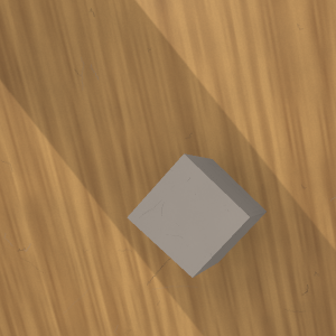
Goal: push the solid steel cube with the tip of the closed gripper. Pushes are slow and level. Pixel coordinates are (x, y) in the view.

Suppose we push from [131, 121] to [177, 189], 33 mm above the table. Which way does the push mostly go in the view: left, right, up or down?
down

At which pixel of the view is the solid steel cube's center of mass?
[203, 214]

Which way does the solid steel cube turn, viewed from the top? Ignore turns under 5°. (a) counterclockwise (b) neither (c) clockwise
b
